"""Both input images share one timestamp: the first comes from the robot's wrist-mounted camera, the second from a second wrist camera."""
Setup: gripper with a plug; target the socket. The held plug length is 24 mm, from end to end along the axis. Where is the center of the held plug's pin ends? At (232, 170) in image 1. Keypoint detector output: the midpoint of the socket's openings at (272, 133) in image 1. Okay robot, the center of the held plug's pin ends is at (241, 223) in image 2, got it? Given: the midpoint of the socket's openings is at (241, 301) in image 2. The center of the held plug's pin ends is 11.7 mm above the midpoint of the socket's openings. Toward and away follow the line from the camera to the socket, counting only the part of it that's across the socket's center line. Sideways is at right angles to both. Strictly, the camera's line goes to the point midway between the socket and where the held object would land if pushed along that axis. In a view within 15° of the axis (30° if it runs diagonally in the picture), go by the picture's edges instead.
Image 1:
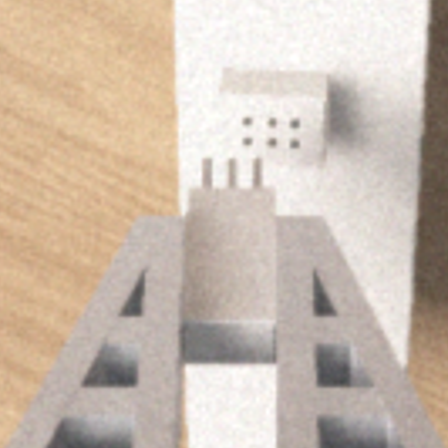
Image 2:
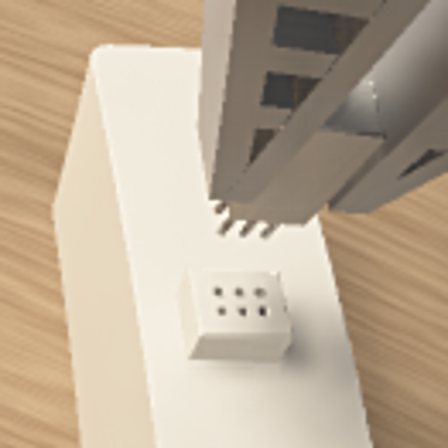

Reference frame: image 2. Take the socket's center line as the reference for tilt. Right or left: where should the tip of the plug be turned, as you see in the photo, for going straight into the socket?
right
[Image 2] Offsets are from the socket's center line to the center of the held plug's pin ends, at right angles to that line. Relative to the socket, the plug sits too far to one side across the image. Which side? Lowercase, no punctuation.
left
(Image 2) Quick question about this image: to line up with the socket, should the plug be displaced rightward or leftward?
It should be displaced rightward.
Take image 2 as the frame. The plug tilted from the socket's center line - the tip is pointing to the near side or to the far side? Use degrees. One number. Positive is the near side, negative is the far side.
-4
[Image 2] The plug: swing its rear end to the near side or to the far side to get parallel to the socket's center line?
far side
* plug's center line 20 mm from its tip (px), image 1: (229, 311)
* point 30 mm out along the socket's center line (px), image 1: (248, 300)
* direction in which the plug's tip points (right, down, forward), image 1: [0.00, -0.69, 0.72]
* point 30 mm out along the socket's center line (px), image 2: (330, 135)
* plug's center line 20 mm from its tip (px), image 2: (320, 127)
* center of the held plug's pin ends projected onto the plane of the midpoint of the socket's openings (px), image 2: (212, 281)
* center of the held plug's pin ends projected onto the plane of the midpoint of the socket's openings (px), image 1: (242, 111)
